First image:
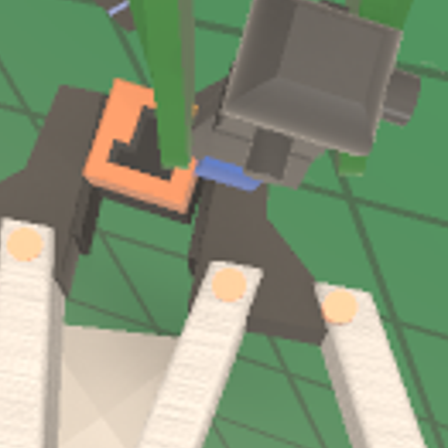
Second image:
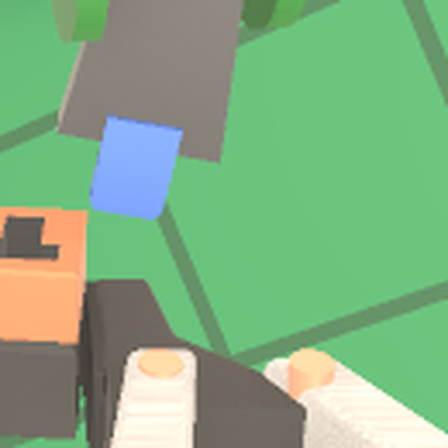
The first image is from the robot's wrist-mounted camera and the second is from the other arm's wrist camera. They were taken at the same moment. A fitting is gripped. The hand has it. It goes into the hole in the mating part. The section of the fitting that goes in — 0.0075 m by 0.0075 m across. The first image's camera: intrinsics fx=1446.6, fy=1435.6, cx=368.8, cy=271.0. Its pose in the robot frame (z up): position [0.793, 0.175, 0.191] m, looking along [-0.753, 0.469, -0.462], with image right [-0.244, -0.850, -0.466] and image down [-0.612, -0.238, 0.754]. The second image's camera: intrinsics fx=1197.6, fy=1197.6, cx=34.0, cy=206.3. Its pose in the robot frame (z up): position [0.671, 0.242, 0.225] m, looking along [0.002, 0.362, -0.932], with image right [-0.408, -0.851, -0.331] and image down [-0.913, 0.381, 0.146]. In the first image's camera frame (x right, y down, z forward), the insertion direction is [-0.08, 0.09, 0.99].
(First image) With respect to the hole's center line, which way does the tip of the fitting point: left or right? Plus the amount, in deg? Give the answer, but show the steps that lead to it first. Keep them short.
Tip at [228, 156]
50 mm back along its center line: [311, 73]
If it were straight, that would be at [217, 64]
The difference has a component of 94.3 px right
At about 10.81 px/mm, that's 94.3 / 10.81 = 8.7 mm
Its tail end leans asin(8.7 / 50) = 10° that way, so its tip points left
Final answer: 10° left

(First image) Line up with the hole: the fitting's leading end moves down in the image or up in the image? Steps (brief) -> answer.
Tip at [228, 156], hole at [148, 140]
Gap along the axis ≈ 5.0 mm
Pushed straight in, it lands at [229, 162]
Its miss has a component of 21.1 px down in the image
Scale that way ≈ 7.56 px/mm
Offset = 21.1 / 7.56 = 2.8 mm
Final answer: Up

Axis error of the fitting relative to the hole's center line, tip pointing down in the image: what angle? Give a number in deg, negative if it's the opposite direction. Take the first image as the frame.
-1
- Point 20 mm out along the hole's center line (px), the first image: [135, 109]
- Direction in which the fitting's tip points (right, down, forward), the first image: [-0.25, 0.08, 0.97]
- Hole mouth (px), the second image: [21, 237]
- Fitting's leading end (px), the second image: [122, 200]
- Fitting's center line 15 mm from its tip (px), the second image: [153, 70]
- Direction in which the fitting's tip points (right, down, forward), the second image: [-0.17, 0.86, 0.49]
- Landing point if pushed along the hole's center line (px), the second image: [121, 240]

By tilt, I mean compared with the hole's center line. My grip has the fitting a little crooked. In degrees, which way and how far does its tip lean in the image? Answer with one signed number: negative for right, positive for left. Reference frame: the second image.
10°

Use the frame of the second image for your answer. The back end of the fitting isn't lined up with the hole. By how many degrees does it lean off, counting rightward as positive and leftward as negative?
+10°

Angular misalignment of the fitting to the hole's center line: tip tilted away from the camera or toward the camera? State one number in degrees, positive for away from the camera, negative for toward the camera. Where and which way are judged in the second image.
-2
